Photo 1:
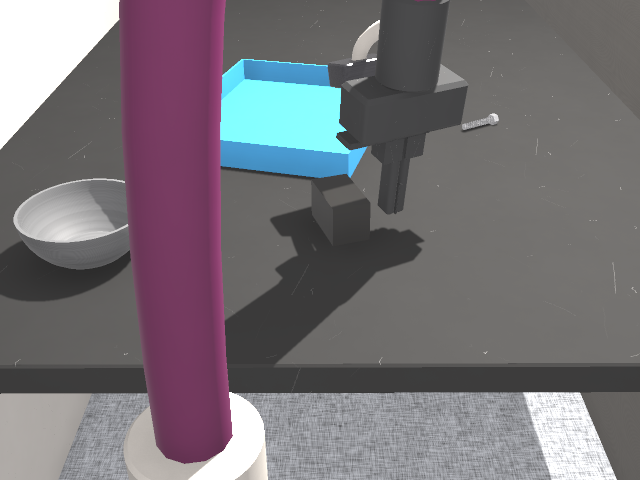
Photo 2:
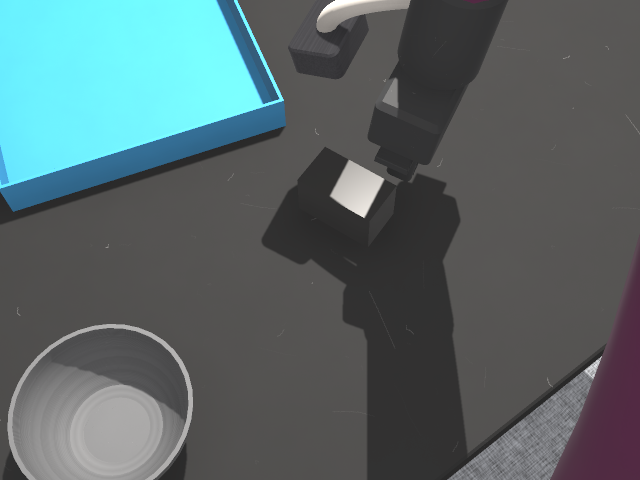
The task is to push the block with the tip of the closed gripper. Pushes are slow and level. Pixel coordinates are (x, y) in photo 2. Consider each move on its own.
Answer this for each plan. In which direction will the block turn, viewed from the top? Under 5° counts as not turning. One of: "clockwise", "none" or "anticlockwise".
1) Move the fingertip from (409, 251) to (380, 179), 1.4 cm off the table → anticlockwise
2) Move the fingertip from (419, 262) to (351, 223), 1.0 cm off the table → clockwise
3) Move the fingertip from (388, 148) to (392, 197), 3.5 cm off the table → clockwise
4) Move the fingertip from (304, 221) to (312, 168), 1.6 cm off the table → clockwise
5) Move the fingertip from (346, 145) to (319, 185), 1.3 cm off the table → anticlockwise
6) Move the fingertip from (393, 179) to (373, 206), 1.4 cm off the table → clockwise
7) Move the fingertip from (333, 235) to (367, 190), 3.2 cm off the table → anticlockwise
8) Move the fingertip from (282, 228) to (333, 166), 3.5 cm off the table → clockwise
